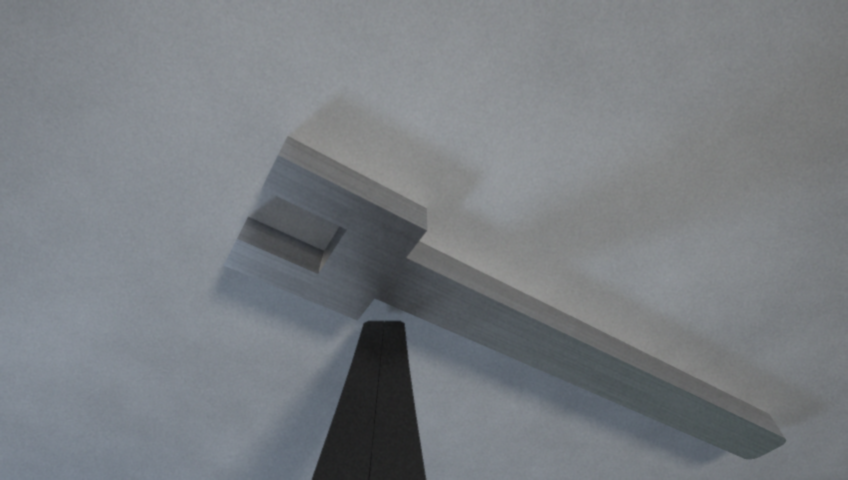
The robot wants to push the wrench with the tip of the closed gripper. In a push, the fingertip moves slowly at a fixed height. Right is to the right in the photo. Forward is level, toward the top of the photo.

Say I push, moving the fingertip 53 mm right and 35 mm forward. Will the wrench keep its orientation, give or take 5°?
No
